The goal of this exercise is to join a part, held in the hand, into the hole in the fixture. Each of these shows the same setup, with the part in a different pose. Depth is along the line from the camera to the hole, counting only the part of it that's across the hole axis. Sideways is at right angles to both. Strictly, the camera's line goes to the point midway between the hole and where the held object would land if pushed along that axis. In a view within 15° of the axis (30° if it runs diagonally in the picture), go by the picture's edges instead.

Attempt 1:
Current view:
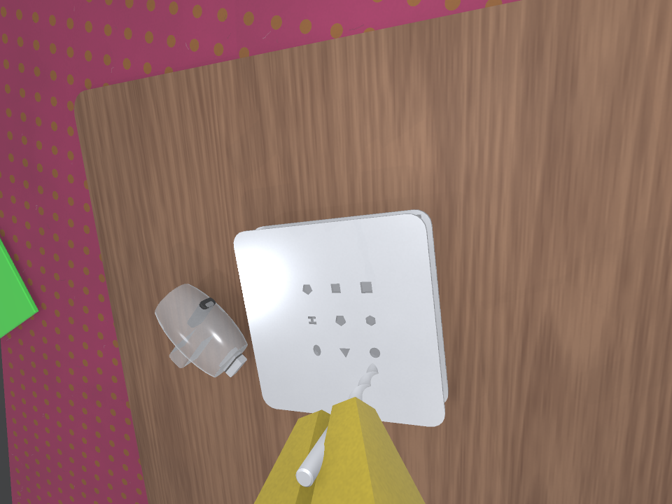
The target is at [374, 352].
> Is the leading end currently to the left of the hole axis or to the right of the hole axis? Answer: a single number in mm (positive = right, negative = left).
2.6
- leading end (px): [374, 368]
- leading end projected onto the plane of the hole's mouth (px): [389, 341]
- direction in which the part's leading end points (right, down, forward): [0.35, -0.09, 0.93]

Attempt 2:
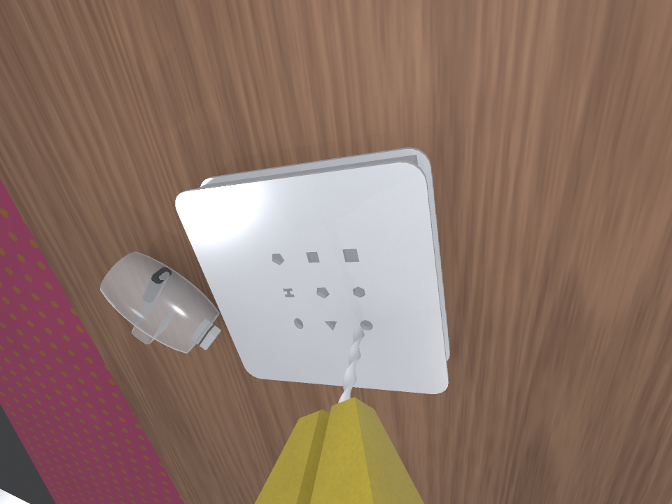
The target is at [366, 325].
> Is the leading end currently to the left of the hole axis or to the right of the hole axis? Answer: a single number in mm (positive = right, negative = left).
-1.7
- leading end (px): [359, 329]
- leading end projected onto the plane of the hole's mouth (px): [361, 324]
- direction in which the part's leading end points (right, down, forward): [0.18, -0.47, 0.86]

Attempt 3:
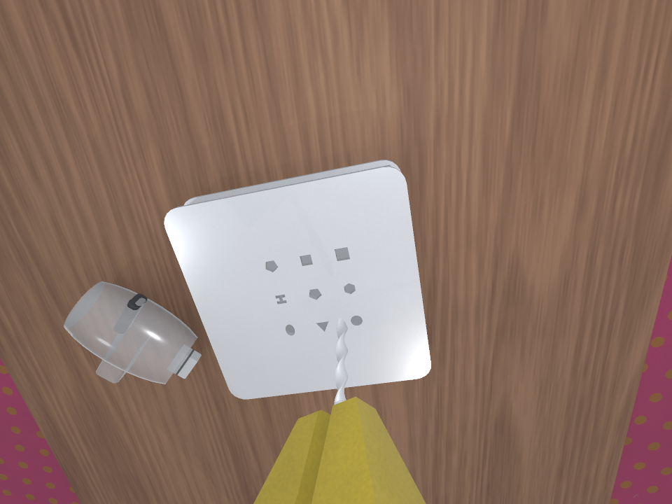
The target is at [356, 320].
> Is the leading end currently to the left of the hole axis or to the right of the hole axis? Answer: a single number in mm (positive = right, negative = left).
-5.0
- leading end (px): [342, 322]
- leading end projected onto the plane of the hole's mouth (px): [343, 303]
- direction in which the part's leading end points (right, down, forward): [0.02, -0.54, 0.84]

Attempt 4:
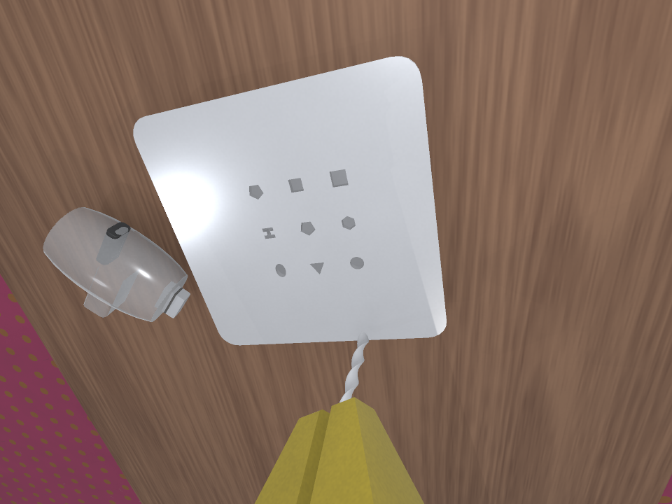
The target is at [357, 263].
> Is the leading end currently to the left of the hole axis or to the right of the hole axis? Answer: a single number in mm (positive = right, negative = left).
7.3
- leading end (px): [364, 335]
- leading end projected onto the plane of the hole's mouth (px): [365, 330]
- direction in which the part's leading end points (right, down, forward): [0.23, -0.41, 0.88]

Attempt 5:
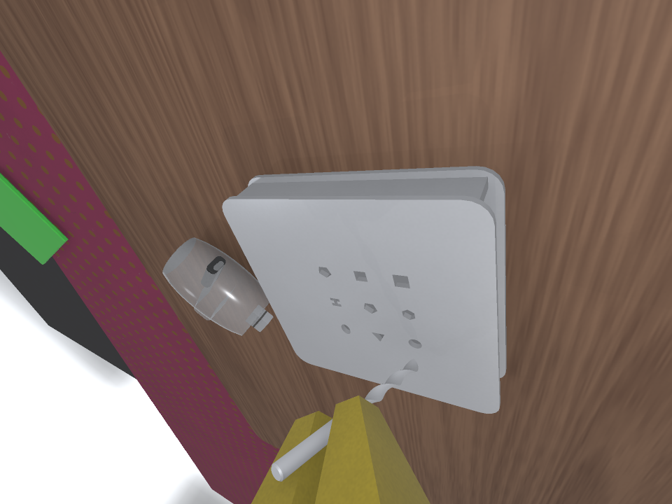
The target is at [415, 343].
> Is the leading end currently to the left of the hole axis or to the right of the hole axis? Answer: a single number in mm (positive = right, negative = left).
2.3
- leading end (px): [415, 364]
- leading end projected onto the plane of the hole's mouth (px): [420, 351]
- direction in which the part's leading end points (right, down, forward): [0.67, -0.18, 0.72]

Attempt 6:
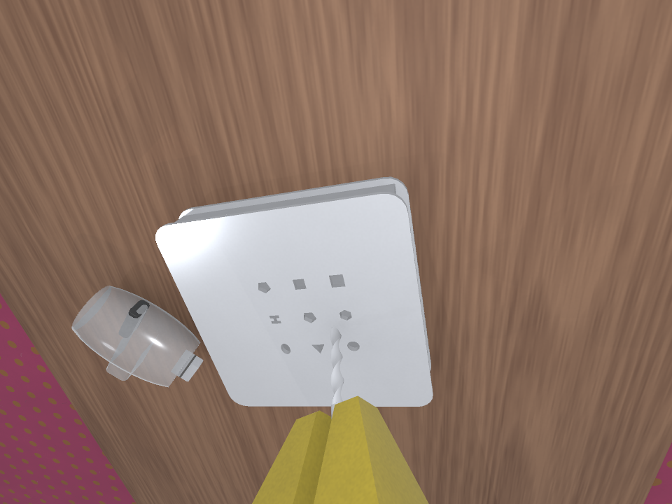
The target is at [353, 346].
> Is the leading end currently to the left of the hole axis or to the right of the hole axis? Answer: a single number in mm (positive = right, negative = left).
-7.1
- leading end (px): [335, 330]
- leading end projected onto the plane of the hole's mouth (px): [336, 326]
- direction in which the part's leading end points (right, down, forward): [-0.02, -0.46, 0.89]

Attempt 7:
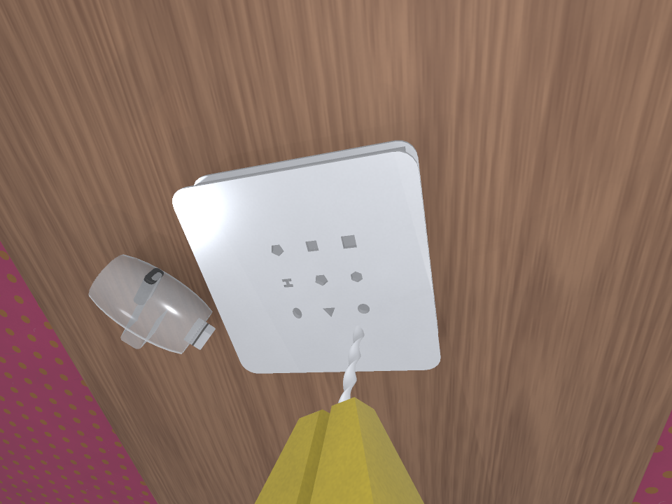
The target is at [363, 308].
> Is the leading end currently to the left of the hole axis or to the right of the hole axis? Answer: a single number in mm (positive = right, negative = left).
0.0
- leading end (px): [359, 329]
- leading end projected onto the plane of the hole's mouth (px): [363, 308]
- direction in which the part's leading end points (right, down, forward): [0.18, -0.47, 0.86]

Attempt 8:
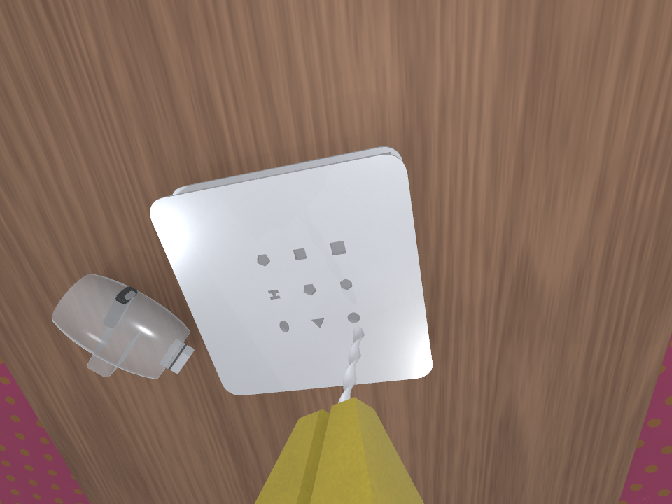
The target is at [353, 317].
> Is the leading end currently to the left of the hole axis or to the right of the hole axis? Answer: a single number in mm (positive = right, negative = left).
2.2
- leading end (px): [359, 329]
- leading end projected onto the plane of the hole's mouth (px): [360, 317]
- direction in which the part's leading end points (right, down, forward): [0.18, -0.47, 0.86]
